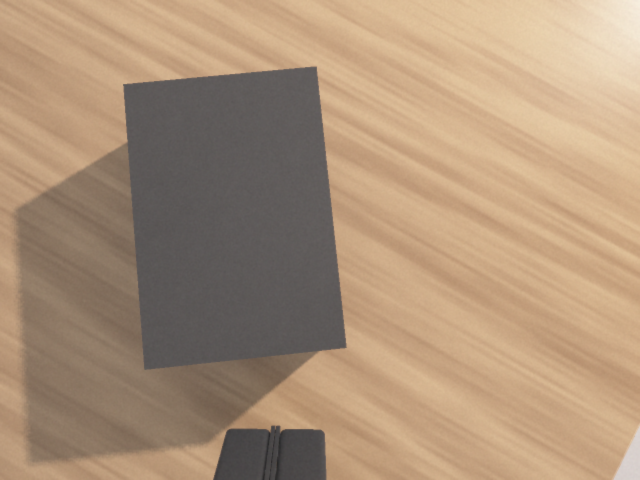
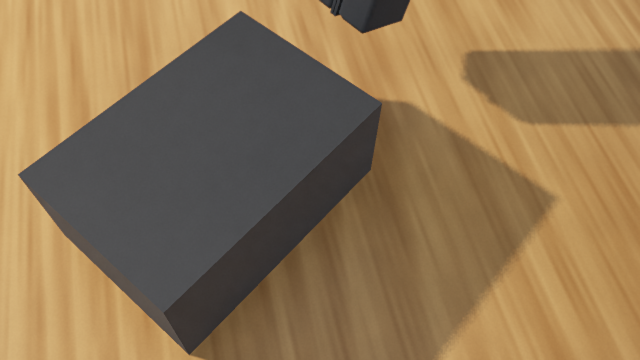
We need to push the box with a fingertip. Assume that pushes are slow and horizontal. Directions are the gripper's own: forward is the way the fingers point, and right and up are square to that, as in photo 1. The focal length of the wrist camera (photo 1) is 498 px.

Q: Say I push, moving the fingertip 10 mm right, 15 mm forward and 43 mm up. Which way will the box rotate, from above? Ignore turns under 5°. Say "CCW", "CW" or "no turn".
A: CCW

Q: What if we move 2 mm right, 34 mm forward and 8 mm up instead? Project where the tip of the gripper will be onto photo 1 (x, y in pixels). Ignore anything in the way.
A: (288, 379)

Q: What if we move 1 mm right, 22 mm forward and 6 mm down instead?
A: (283, 430)

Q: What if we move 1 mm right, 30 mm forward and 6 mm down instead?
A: (283, 418)

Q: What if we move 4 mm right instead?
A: (287, 457)

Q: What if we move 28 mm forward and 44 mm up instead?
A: (281, 294)
